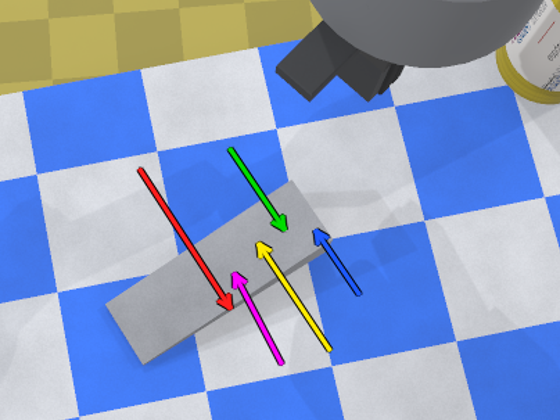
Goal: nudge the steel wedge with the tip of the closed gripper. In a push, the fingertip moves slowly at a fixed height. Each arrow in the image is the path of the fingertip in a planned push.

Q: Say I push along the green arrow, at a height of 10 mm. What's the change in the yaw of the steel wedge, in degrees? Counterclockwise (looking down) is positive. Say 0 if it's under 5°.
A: -24
